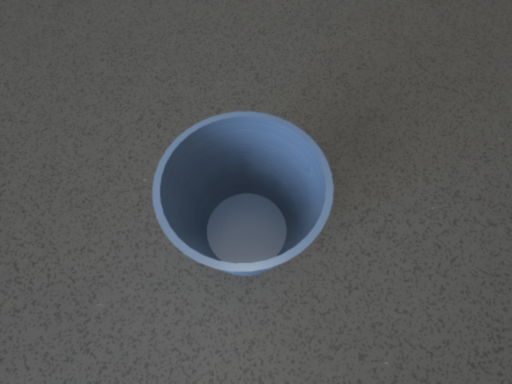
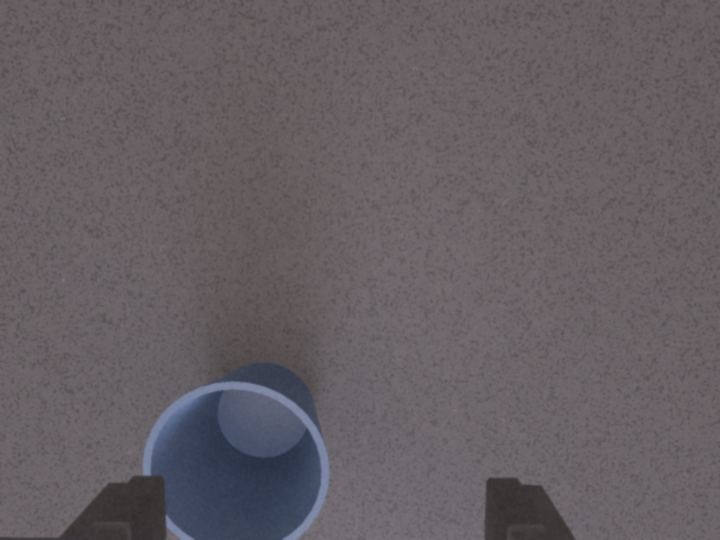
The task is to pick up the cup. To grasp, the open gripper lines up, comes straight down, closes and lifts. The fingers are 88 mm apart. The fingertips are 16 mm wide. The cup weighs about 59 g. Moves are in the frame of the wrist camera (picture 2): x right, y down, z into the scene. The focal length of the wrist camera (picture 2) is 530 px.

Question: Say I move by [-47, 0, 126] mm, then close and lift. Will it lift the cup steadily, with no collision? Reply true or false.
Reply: true

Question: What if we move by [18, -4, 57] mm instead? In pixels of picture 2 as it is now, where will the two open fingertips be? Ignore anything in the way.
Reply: [268, 430] and [498, 431]

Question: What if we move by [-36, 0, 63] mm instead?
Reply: [133, 436] and [356, 437]

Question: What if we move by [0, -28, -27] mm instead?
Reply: [122, 437] and [513, 439]

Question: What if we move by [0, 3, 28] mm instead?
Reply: [196, 478] and [464, 480]

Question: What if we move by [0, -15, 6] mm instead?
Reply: [173, 444] and [480, 446]

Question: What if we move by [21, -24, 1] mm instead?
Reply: [243, 418] and [559, 420]

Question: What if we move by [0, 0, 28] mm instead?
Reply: [197, 468] and [464, 470]
